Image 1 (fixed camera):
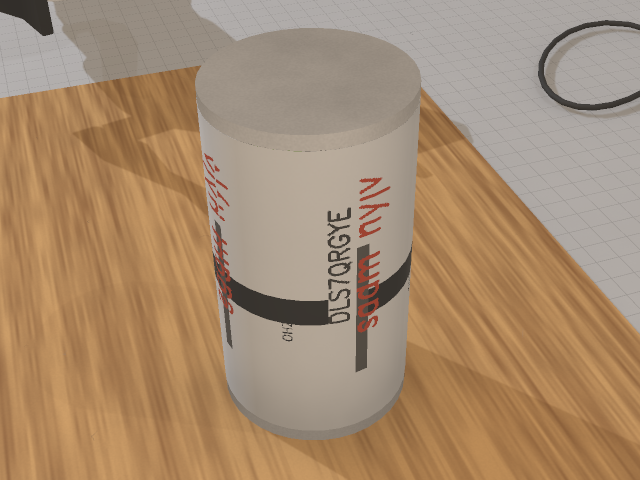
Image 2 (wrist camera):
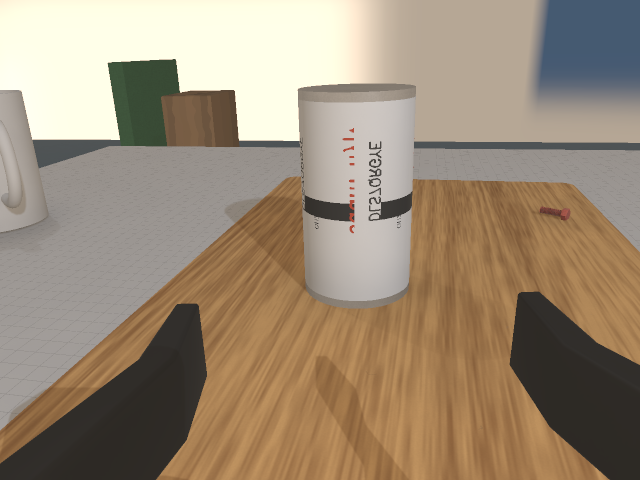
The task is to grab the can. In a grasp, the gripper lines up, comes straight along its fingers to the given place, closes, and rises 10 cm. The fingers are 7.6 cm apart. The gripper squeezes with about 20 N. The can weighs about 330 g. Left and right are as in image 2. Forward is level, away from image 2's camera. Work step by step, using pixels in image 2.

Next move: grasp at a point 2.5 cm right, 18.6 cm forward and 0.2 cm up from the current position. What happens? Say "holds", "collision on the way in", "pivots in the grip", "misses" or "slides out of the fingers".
Open fingertips: (313, 166) and (443, 162)
Their height above the table: 7.9 cm
Way in: a finger hits the can at (314, 188).
Answer: collision on the way in
